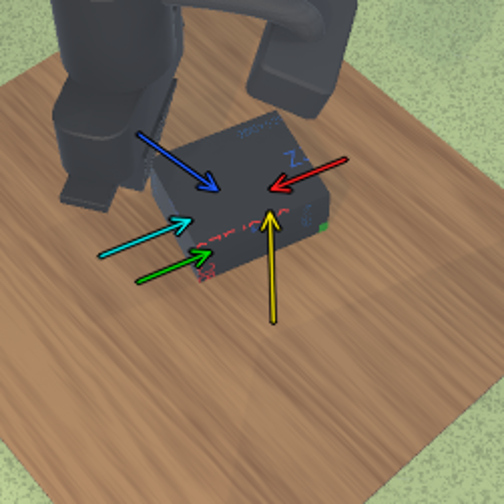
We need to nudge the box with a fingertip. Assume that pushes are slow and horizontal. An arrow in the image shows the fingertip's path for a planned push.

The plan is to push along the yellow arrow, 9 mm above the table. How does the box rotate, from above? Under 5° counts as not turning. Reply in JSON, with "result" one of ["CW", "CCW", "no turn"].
{"result": "CCW"}
